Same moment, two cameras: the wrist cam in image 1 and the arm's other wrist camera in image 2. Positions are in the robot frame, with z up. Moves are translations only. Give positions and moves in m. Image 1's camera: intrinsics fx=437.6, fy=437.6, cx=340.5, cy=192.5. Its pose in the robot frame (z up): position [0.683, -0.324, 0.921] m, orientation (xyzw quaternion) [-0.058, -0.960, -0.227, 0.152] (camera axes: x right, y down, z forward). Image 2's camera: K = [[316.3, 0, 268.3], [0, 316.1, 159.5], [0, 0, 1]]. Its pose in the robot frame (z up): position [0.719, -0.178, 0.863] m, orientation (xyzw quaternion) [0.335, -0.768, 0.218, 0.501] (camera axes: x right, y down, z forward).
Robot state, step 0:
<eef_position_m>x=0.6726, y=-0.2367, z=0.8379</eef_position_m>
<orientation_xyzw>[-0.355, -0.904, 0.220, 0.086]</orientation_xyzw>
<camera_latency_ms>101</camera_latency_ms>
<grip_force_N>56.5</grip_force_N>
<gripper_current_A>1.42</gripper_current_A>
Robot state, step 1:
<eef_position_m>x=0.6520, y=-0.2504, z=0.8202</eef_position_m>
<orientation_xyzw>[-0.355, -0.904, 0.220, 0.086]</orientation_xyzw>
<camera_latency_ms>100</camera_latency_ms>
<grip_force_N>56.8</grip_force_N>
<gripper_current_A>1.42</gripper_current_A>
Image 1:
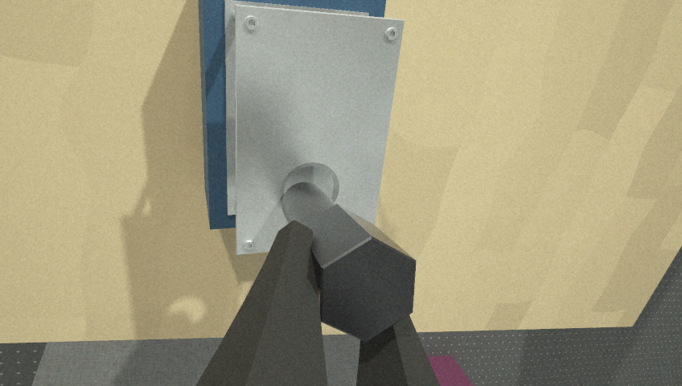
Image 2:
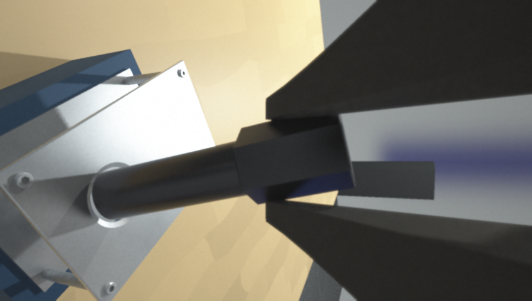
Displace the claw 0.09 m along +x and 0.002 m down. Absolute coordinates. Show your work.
Now at x=0.6520, y=-0.2504, z=0.8202
Move by x=0.0900, y=0.0000, z=-0.0020
x: 0.6520 + 0.0900 = 0.7420
y: -0.2504 + 0.0000 = -0.2504
z: 0.8202 - 0.0020 = 0.8182
Answer: x=0.7420, y=-0.2504, z=0.8182
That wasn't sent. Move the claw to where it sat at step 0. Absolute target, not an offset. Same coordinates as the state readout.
x=0.6726, y=-0.2367, z=0.8379
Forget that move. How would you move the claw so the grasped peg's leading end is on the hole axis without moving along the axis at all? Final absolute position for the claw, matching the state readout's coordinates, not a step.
x=0.6479, y=-0.2545, z=0.8202
